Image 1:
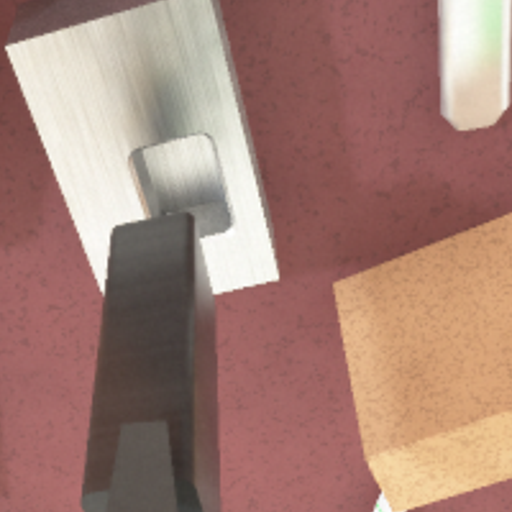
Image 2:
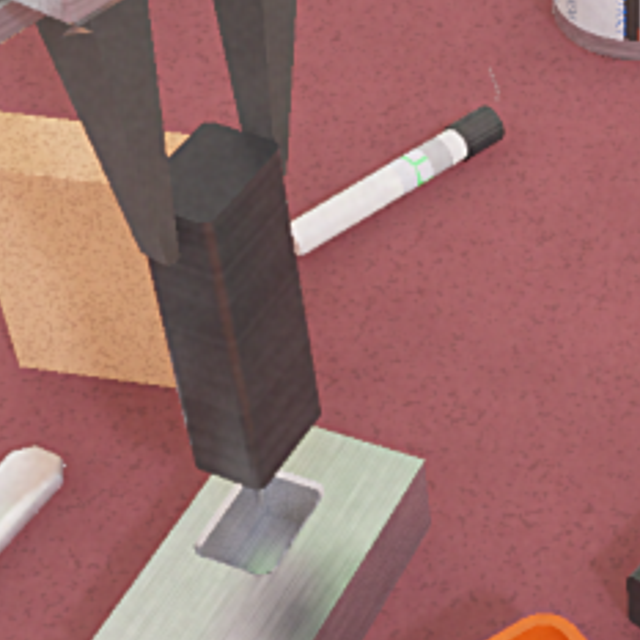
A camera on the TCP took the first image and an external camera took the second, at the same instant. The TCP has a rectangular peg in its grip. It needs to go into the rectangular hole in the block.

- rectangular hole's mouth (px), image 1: (183, 195)
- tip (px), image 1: (164, 270)
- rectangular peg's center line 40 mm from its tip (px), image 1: (159, 409)
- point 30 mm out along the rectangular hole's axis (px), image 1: (183, 277)
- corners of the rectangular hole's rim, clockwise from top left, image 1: (129, 155), (208, 134), (234, 232), (161, 250)
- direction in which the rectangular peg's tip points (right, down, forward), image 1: [0.03, -0.69, 0.72]
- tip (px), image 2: (259, 437)
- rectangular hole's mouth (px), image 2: (260, 518)
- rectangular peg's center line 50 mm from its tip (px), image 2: (222, 249)
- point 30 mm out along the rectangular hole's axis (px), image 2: (239, 419)
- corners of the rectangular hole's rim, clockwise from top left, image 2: (253, 466), (323, 488), (267, 574), (194, 550)
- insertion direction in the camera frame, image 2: [-0.02, 0.76, 0.65]
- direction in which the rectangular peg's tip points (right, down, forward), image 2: [-0.02, 0.76, 0.65]
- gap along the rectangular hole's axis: 2.64 cm
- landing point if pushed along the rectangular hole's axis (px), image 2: (276, 524)
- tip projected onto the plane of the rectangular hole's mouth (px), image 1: (166, 198)
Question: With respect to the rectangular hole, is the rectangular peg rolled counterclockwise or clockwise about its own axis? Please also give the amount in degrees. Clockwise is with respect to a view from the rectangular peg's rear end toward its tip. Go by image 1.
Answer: clockwise, 3°
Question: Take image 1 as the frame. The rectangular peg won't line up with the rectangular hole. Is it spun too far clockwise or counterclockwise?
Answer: It's spun 3° too far clockwise.
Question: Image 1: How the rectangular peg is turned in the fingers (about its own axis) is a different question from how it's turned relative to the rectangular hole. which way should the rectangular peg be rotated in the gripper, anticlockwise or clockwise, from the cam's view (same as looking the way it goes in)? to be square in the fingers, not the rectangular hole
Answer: clockwise
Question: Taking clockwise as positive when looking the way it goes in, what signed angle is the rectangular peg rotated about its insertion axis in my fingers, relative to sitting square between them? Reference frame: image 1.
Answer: -9°
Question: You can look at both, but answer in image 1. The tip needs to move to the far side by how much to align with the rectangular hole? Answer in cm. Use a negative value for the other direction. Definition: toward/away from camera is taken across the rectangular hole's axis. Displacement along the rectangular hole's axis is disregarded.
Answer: -0.09
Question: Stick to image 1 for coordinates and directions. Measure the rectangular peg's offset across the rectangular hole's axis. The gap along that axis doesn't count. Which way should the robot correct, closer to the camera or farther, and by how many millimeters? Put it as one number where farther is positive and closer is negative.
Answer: -0.9 mm
